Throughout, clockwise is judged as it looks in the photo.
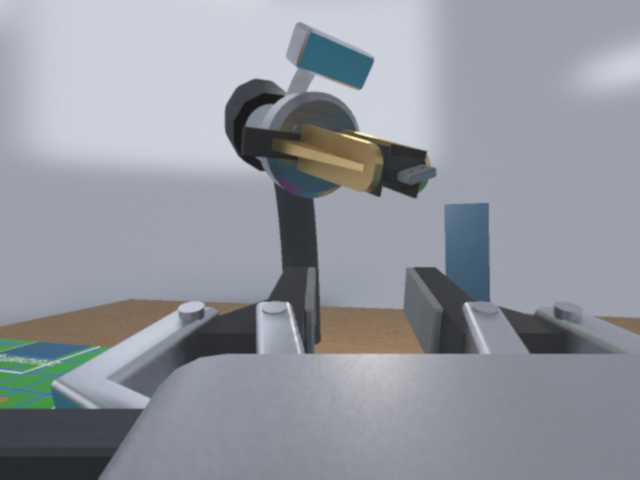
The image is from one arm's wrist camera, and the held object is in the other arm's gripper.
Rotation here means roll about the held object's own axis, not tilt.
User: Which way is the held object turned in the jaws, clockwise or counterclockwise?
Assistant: Counterclockwise

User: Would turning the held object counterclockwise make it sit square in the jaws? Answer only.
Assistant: No
